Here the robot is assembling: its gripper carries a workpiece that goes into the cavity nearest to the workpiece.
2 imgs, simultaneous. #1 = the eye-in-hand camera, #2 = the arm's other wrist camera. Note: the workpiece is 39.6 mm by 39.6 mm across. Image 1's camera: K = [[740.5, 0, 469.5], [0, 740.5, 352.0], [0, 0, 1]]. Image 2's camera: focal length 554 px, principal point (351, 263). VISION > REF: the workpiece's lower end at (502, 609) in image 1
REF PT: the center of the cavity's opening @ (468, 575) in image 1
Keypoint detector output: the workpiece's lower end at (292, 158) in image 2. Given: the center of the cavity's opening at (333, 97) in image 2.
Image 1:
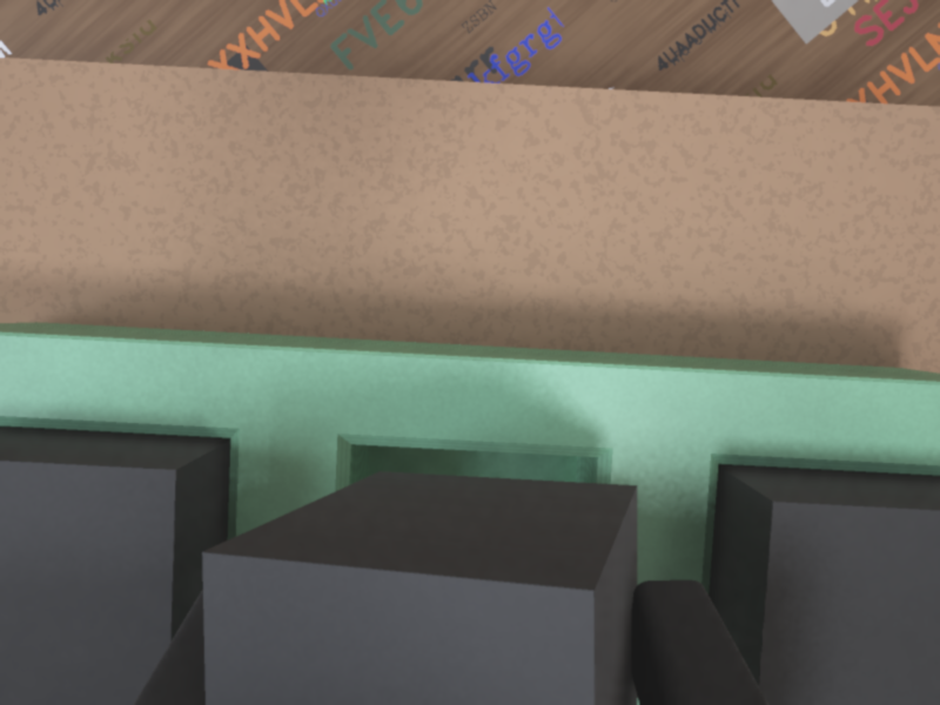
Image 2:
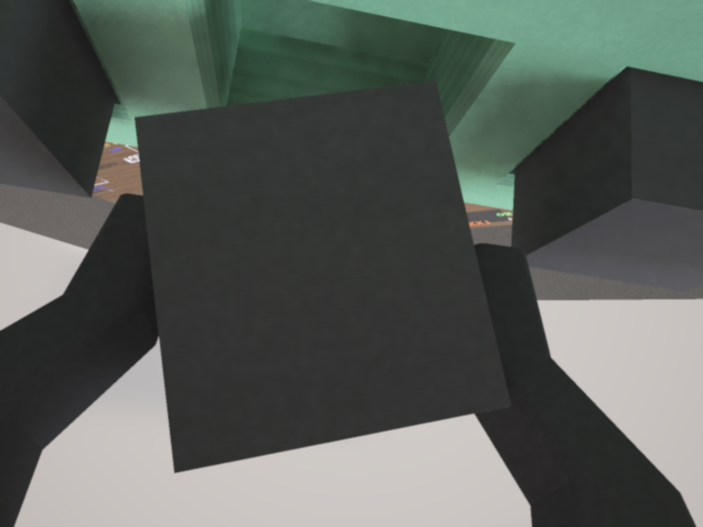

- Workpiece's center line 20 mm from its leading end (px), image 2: (312, 275)

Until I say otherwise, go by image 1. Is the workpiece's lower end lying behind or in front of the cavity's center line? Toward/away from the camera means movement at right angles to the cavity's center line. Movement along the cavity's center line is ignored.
Behind
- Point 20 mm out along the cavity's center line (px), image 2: (318, 206)

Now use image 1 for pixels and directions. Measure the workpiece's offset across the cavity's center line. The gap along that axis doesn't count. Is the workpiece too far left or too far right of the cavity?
right

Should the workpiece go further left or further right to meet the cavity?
left

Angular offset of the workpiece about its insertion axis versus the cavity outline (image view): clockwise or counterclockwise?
counterclockwise

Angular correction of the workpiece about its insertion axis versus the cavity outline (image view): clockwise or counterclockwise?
clockwise

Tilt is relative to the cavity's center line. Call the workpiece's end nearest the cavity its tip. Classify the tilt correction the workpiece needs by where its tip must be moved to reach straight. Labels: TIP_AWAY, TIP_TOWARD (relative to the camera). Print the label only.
TIP_TOWARD
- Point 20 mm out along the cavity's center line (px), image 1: (467, 627)
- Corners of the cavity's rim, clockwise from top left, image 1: (349, 446), (599, 459), (584, 702), (338, 689)
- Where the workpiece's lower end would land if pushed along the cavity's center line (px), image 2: (303, 91)
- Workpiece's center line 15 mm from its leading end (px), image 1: (473, 651)
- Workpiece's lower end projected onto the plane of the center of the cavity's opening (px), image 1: (499, 578)
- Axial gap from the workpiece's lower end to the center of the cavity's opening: 12.4 mm

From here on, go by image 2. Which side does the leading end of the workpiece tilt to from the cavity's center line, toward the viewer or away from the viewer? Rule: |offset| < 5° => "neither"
neither
